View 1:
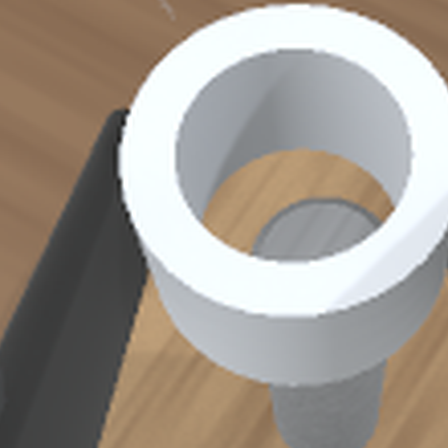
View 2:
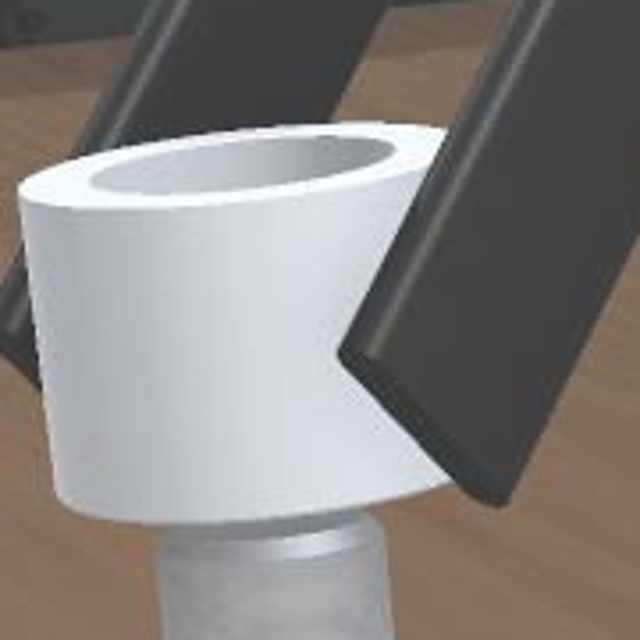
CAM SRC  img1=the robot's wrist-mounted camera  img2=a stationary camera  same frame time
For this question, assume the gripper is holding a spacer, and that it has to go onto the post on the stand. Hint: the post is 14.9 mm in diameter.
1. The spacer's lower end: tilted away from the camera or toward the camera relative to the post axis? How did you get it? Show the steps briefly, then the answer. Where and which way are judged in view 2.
If it were straight, the spacer would be seen about 80° from end-on
It's seen about 78° from end-on
Its upper end leans 80 - 78 = 2° toward the camera, so its lower end points away from the camera
Answer: Away
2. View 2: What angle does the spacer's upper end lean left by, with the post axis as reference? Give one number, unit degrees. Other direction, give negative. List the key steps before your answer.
Lower end at x=277, y=472
10 mm back along its center line: x=259, y=318
If it were straight, that would be at x=263, y=316
The difference has a component of 3.7 px left
At about 15.76 px/mm, that's 3.7 / 15.76 = 0.2 mm
Its upper end leans asin(0.2 / 10) = 1° that way, so its lower end points right
Answer: +1
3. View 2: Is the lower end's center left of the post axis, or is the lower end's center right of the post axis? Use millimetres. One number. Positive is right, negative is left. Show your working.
Lower end at x=277, y=472, post at x=268, y=521
Gap along the axis ≈ 3.5 mm
Pushed straight on, it lands at x=282, y=526
Its miss has a component of 13.3 px right
Scale that way ≈ 15.53 px/mm
Offset = 13.3 / 15.53 = 0.9 mm
Answer: +0.9
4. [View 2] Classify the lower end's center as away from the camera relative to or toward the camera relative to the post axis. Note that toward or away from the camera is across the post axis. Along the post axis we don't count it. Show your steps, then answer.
View 2: lower end at x=277, y=472, post at x=268, y=521
View 1: lower end at x=300, y=241, post at x=324, y=263
Let g be the gap along the axis, d the offset away from view 2's camera, and s the offset to the right in view 2
s ≈ 0.9 mm
In view 2 it looks 3.0 mm out along the axis: 0.98 g + 0.18 d = 3.0
In view 1 it looks 2.1 mm out along the axis: 0.32 g - 0.68 d - 0.66 s = 2.1
Solving: g = 3.5 mm, d = -2.3 mm
Answer: Toward
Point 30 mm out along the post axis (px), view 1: x=322, y=137
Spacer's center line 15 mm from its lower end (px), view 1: x=295, y=175
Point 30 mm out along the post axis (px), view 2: x=225, y=52
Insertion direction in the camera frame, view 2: [0.07, 0.95, 0.30]
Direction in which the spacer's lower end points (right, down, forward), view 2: [0.10, 0.94, 0.33]
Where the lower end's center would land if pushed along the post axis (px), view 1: x=301, y=253
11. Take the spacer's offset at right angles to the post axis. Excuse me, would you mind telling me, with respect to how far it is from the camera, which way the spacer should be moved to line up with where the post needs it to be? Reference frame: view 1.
Nearer the camera
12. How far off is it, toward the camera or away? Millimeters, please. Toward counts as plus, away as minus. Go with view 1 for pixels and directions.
-1.1 mm
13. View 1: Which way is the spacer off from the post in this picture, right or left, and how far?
Left, 2.2 mm
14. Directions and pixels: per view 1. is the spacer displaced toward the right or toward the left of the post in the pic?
toward the left
